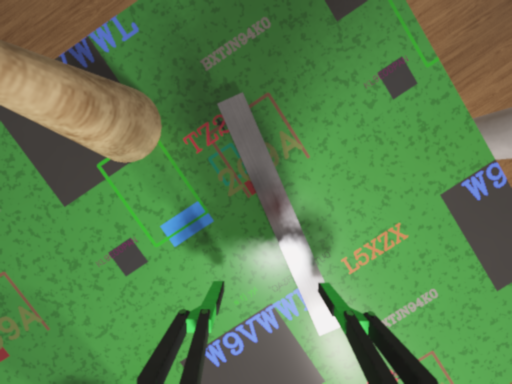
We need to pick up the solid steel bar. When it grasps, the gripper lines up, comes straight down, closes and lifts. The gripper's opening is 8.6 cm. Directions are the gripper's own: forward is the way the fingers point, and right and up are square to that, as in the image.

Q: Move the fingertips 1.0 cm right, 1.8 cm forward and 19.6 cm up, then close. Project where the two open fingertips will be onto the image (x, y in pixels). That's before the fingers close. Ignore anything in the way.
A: (240, 76) and (330, 78)

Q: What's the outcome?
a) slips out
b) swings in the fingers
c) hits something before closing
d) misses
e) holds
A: d

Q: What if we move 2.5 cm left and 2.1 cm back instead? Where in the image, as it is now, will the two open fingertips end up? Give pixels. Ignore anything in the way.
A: (189, 300) and (295, 301)

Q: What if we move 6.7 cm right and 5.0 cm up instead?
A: (298, 233) and (392, 234)
